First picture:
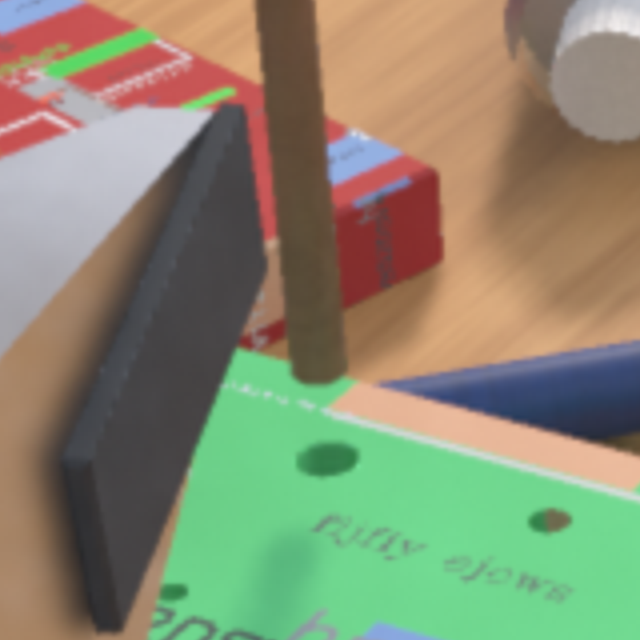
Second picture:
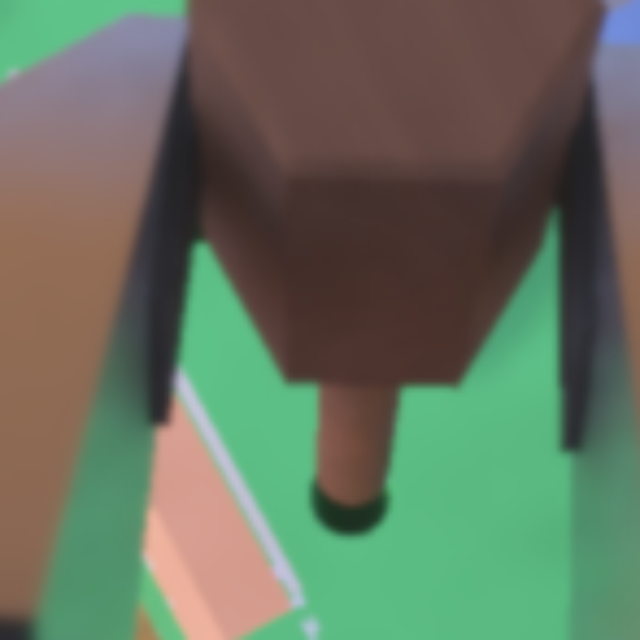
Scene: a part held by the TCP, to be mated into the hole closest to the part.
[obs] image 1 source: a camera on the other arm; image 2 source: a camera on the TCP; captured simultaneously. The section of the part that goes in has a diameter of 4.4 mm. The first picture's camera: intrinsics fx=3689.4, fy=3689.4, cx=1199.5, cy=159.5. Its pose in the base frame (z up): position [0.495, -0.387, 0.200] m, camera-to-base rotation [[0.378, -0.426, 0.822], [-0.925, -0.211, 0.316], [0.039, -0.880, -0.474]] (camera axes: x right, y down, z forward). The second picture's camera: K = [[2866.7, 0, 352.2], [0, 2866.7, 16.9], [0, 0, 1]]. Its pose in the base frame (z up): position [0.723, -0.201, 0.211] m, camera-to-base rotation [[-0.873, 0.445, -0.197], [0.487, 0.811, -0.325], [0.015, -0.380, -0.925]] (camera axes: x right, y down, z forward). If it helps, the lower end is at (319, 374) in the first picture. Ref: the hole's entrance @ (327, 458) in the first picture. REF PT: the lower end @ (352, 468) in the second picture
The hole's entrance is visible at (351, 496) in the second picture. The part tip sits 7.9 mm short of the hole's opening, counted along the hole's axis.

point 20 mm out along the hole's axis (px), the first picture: (308, 241)
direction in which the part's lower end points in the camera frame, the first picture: [-0.03, 0.88, 0.48]
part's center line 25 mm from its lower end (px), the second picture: (363, 352)
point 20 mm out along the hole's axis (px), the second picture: (356, 414)
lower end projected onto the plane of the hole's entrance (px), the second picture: (350, 498)
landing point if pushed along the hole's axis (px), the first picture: (326, 458)
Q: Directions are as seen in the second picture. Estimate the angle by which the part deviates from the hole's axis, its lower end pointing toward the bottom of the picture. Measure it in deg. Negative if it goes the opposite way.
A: 0
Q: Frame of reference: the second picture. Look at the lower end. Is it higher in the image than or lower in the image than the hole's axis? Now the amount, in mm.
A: 0.1 mm lower
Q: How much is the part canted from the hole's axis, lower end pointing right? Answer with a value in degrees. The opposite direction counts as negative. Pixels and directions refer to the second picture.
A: 0
